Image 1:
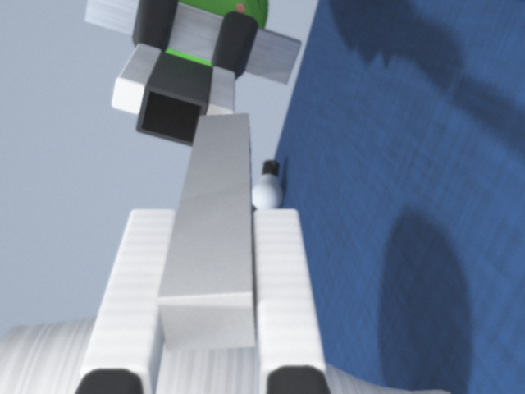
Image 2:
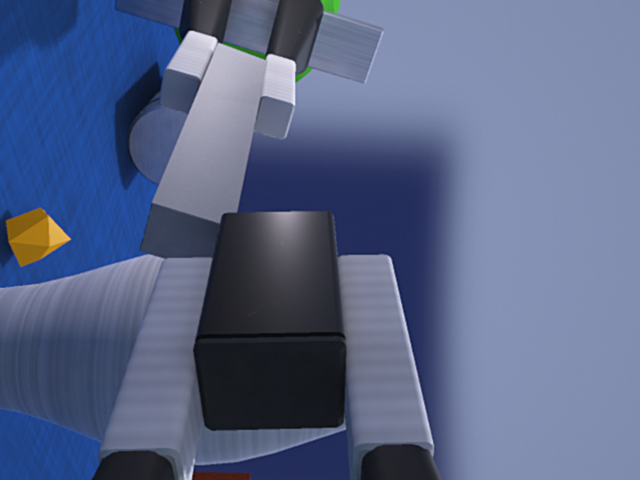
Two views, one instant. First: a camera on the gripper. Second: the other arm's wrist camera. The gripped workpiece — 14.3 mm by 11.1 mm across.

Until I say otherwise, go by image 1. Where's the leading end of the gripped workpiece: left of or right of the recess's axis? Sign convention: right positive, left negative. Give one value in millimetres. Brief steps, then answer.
Tip at (225, 131), recess at (171, 117)
Gap along the axis ≈ 1.7 mm
Pushed straight in, it lands at (226, 129)
Its miss has a component of 55.5 px right
Scale that way ≈ 3.38 px/mm
Offset = 55.5 / 3.38 = 16.4 mm
Final answer: 16.4
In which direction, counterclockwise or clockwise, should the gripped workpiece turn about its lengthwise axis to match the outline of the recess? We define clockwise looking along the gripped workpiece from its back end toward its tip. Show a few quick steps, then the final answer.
Across its tip, its midline runs from (201, 133) to (249, 130)
Matched to the recess, that would run from (202, 124) to (248, 138)
So it's rolled about 21° counterclockwise
Final answer: clockwise
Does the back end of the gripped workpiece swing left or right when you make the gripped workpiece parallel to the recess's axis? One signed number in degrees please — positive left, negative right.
-1
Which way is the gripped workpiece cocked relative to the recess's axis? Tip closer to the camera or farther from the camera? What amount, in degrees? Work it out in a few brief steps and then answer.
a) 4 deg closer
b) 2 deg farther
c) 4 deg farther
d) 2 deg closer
If it were straight, the gripped workpiece would be seen about 25° from end-on
It's seen about 21° from end-on
Its back end leans 25 - 21 = 4° closer to the camera, so its tip points farther from the camera
Final answer: c
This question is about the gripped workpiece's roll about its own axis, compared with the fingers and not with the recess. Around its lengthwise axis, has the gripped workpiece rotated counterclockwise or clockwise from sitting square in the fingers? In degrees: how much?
counterclockwise, 4 deg
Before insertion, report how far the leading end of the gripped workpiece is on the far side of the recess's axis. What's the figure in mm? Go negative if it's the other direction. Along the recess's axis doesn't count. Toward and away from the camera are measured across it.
0.7
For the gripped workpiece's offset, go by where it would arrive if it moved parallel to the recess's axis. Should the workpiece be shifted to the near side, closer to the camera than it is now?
Yes
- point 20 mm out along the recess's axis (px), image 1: (163, 148)
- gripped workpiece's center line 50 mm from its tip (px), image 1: (217, 218)
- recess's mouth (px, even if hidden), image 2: (279, 249)
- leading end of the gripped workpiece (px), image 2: (185, 240)
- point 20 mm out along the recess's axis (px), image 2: (281, 195)
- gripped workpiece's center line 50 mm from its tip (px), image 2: (222, 117)
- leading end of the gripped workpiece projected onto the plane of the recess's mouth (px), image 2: (184, 245)
